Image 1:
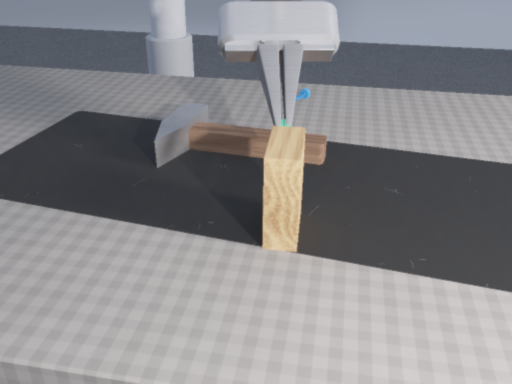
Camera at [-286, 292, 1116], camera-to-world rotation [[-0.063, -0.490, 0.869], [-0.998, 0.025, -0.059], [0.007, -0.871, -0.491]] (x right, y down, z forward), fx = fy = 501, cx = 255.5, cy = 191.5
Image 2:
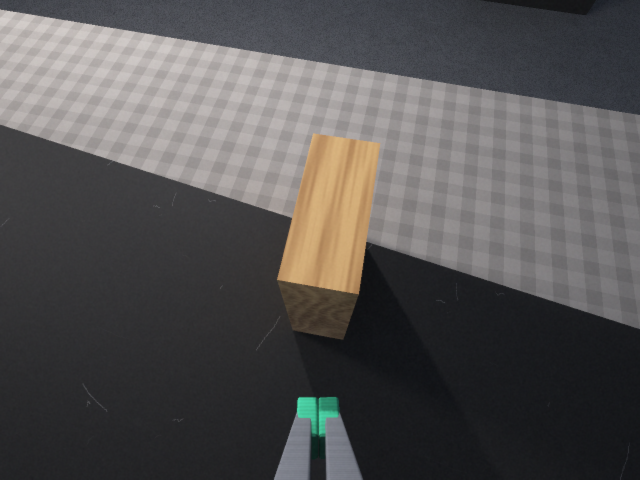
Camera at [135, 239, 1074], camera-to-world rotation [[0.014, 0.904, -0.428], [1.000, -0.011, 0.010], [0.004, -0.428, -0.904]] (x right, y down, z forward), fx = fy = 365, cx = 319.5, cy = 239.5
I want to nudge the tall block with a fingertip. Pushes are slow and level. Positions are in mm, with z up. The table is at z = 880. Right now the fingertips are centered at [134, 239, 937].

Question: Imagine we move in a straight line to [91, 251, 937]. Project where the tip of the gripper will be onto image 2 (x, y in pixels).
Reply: [346, 288]

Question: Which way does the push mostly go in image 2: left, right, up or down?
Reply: up

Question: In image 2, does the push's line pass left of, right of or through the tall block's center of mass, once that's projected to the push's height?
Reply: Right of it

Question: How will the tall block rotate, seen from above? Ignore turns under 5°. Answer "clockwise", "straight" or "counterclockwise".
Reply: counterclockwise

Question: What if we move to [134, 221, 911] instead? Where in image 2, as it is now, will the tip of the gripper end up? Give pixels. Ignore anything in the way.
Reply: [273, 411]

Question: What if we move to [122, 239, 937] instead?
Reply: [317, 371]

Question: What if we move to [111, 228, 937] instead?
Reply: [287, 340]

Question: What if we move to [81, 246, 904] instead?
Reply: [330, 289]

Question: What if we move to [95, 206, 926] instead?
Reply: [236, 307]

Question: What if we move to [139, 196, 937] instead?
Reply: [189, 427]

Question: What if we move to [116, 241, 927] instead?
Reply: [322, 359]
